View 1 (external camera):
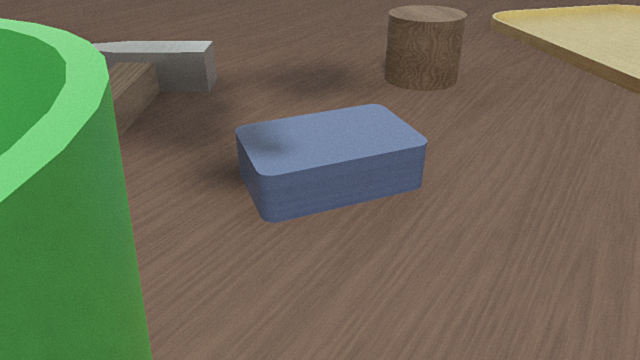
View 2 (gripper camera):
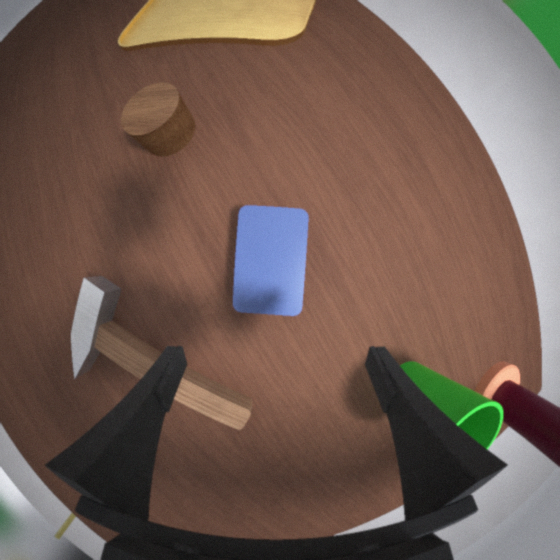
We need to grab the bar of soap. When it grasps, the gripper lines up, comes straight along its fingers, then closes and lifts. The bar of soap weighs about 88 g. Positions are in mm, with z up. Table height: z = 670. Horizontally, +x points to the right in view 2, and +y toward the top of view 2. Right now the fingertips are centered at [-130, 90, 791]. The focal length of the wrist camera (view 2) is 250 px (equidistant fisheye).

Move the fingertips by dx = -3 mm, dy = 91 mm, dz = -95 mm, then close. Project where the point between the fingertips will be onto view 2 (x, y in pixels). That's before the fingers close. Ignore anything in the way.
[271, 194]

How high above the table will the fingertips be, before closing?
26 mm

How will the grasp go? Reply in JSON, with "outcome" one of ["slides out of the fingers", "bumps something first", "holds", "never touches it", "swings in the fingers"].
{"outcome": "never touches it"}

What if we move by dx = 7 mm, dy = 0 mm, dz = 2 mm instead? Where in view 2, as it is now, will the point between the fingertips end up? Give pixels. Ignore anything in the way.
[293, 360]

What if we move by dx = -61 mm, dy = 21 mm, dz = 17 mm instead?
[110, 313]
